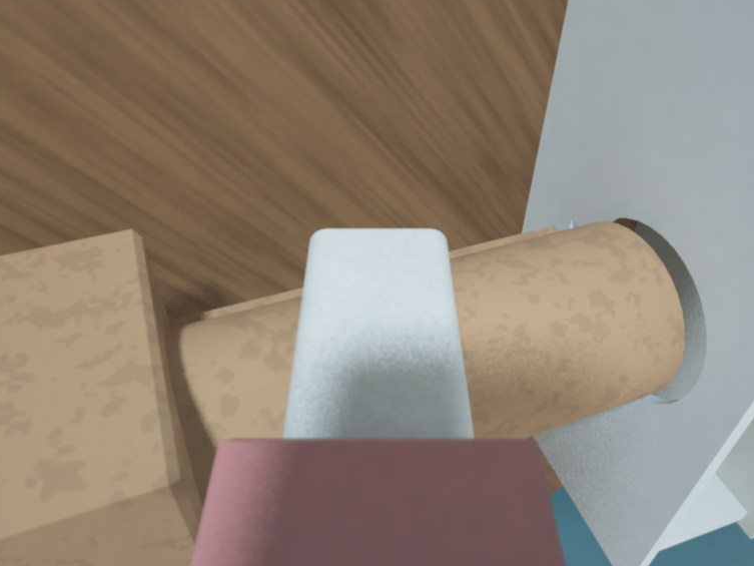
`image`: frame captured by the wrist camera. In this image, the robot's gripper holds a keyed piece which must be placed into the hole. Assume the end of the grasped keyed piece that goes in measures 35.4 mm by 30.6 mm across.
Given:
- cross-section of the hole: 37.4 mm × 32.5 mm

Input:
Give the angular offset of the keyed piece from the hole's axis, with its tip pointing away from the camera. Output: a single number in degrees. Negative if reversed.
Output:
2
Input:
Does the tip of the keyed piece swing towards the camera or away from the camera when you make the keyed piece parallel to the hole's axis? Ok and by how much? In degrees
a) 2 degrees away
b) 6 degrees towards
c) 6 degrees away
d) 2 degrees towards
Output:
d
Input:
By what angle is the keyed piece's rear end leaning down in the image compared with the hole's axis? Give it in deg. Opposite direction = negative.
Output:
2
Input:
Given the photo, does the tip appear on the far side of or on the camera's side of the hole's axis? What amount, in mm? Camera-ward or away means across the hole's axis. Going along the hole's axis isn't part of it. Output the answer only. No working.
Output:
0.8 mm to the far side
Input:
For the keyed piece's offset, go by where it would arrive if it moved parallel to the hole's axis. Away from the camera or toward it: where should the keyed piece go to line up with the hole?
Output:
Toward it
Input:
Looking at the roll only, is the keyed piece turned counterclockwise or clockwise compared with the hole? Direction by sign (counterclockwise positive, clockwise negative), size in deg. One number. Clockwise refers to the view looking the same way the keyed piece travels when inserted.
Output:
1
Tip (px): [615, 308]
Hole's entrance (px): [632, 311]
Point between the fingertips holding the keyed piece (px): [378, 325]
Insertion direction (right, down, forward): [0.95, -0.22, 0.23]
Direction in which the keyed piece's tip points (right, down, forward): [0.93, -0.24, 0.27]
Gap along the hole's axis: 2.4 mm
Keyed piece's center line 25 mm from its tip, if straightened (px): [483, 343]
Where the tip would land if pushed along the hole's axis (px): [627, 305]
